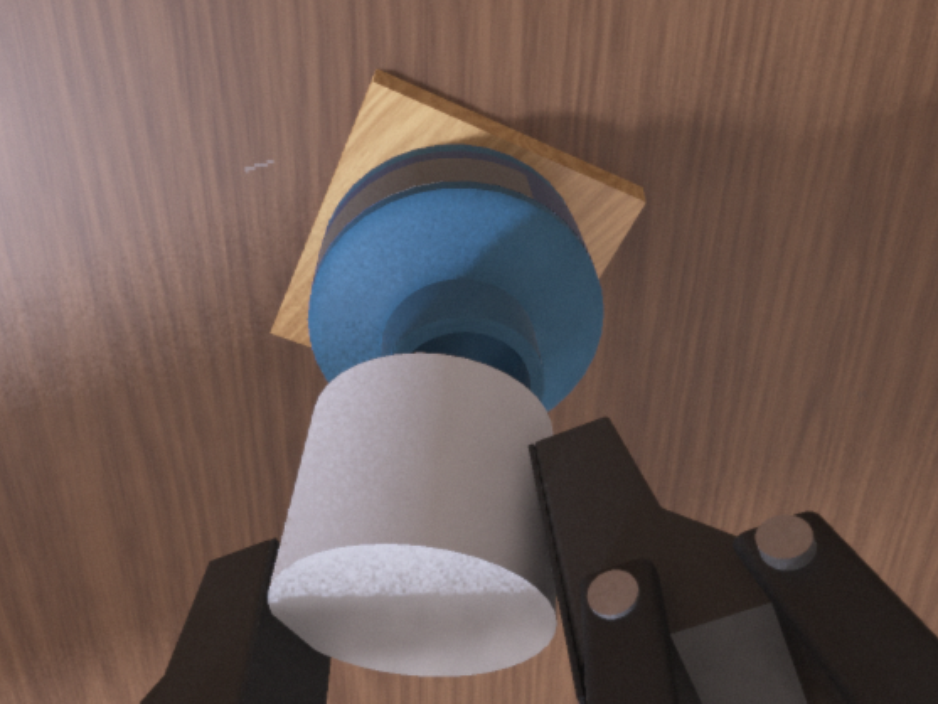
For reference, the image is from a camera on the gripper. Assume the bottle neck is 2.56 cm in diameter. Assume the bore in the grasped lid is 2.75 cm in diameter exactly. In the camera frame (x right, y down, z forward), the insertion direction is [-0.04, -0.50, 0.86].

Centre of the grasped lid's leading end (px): x=432, y=432
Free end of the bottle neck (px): x=462, y=389
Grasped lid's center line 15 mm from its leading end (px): x=421, y=531
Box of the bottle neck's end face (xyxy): [382, 321, 541, 451]
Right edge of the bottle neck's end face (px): x=542, y=384
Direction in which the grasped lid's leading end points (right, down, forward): [0.07, -0.69, 0.72]
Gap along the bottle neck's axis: 15 mm
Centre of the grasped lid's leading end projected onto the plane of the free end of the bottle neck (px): x=430, y=371
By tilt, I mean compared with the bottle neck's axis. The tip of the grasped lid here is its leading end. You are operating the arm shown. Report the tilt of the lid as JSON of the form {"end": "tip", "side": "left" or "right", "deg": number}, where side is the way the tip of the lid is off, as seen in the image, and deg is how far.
{"end": "tip", "side": "right", "deg": 7}
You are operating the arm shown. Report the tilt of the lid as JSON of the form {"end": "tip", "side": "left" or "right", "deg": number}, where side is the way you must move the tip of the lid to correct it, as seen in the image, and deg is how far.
{"end": "tip", "side": "left", "deg": 7}
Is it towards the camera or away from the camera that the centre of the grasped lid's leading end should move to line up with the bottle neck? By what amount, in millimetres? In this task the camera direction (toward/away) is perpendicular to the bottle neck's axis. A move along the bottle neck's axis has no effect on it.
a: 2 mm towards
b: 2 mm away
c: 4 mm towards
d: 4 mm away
d
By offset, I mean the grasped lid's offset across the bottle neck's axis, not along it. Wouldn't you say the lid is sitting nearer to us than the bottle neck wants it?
Yes
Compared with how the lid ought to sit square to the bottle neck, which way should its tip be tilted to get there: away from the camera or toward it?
Away from the camera
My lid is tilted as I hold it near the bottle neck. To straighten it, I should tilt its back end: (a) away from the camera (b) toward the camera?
b
